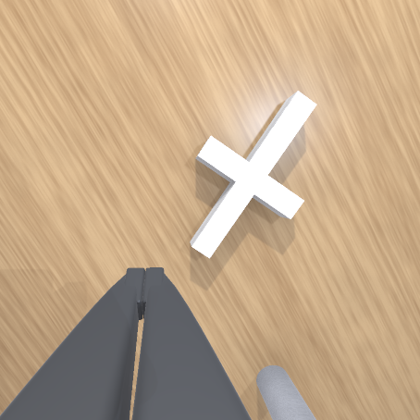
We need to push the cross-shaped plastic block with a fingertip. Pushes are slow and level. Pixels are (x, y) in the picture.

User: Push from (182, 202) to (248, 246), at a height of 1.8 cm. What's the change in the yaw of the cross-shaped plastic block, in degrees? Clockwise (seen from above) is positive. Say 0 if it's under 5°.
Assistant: -36
